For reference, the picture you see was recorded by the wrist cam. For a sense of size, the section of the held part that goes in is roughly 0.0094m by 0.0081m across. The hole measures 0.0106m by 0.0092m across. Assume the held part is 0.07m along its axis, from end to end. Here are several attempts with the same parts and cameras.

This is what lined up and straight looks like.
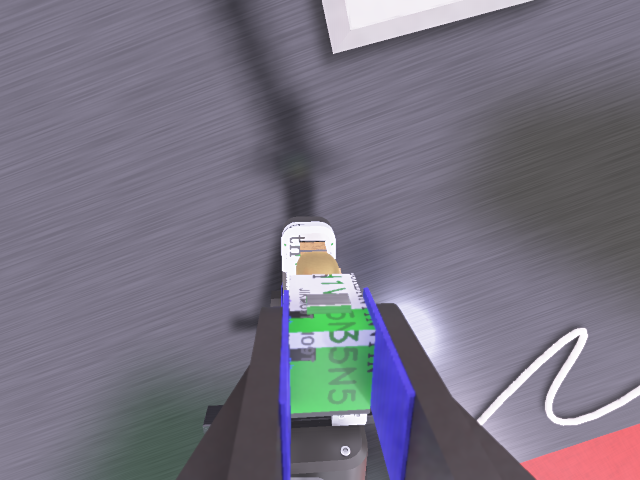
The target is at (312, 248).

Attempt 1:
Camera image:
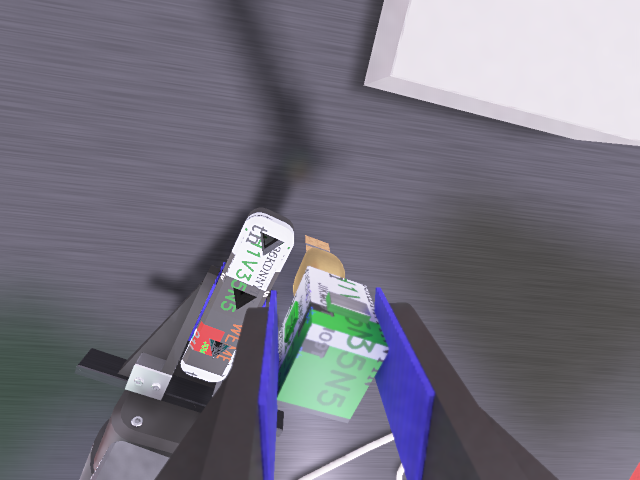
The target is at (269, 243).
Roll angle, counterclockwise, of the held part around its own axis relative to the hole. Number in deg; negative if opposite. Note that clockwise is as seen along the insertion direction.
4.7

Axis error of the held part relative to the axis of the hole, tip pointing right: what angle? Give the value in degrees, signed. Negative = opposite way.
0.4

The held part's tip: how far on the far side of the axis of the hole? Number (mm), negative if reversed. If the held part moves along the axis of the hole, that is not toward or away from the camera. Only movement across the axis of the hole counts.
-1

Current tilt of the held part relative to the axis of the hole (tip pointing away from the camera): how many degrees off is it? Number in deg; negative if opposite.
-1.0

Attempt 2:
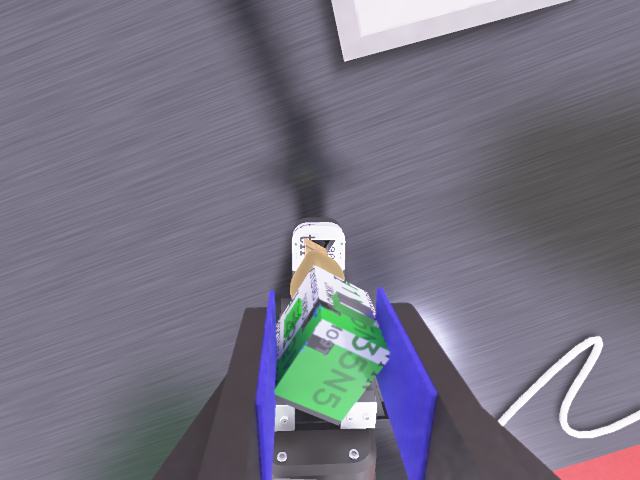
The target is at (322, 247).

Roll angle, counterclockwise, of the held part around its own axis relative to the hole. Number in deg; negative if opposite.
-30.4

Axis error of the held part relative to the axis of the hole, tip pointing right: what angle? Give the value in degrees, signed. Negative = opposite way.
-1.6

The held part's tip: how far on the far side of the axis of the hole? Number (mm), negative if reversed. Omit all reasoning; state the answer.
-1

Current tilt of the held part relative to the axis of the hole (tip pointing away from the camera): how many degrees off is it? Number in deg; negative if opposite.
-2.0

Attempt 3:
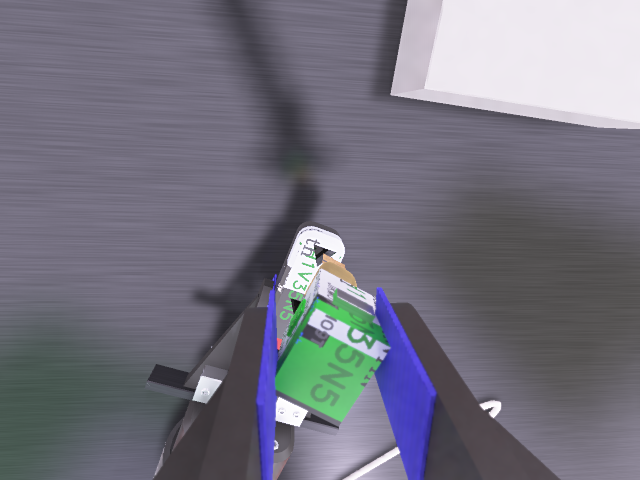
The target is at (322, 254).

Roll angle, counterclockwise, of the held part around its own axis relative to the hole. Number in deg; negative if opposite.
-6.4

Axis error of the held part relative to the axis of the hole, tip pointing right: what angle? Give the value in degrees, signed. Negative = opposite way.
4.9

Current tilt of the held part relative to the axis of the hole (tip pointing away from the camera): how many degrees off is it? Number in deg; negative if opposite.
7.9

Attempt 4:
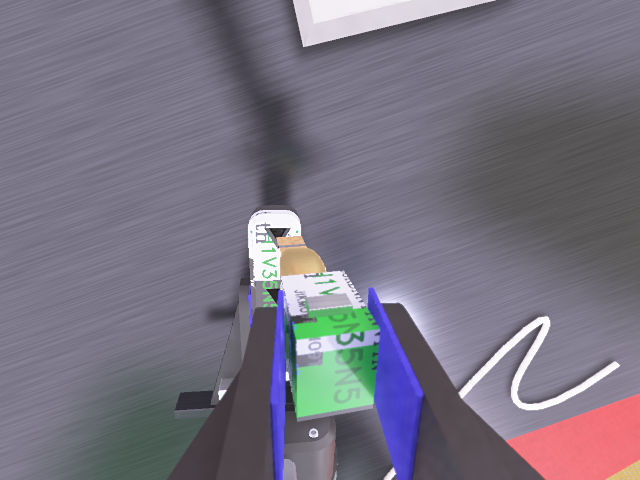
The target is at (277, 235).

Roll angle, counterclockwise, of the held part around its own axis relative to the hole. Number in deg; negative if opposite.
0.9

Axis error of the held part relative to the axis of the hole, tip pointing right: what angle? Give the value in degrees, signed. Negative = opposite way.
-6.4

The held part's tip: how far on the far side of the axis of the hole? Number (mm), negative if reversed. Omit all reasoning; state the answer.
0

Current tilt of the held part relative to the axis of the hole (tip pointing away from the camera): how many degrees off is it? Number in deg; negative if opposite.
-2.1

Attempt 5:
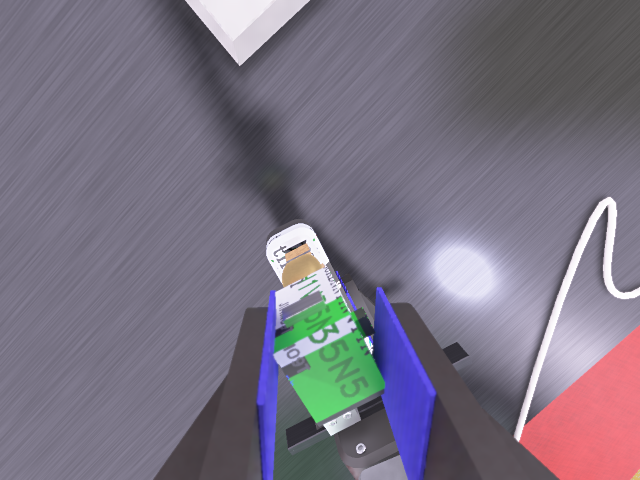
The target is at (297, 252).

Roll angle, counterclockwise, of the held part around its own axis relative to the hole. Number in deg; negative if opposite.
0.0

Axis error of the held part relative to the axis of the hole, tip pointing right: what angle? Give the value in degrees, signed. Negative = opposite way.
0.0

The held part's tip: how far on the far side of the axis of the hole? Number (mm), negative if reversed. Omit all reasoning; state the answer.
0

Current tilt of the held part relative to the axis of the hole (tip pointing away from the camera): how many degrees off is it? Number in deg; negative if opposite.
0.2

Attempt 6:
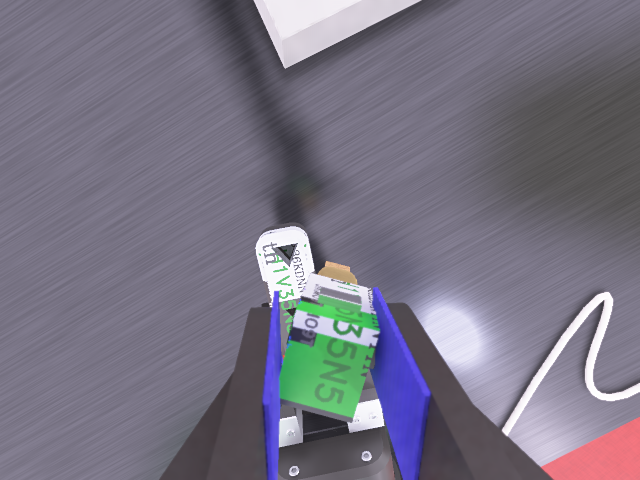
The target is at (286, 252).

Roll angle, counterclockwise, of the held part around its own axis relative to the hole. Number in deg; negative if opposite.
-24.4

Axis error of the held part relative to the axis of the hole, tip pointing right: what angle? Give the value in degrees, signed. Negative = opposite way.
7.5

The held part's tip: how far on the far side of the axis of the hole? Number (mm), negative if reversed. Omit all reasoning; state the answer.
8

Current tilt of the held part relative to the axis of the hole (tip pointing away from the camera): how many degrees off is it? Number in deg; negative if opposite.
5.4

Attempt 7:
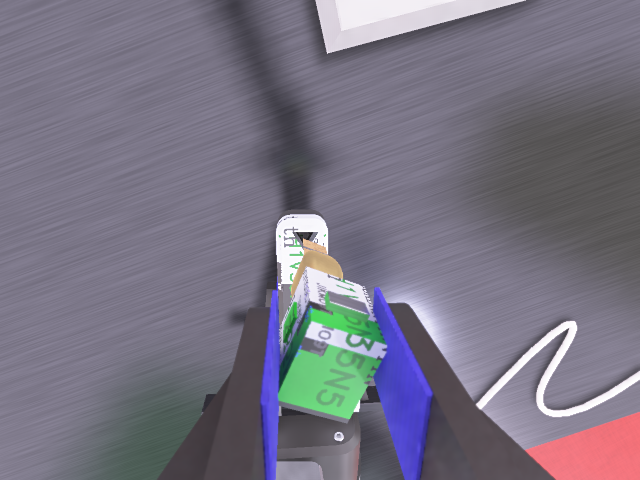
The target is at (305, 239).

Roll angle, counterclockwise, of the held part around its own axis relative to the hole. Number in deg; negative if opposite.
-22.1

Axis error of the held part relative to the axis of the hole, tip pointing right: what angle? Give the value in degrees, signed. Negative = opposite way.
0.0

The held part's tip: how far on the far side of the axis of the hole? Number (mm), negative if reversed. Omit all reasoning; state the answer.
1

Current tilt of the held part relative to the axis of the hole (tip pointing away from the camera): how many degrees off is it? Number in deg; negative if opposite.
0.0
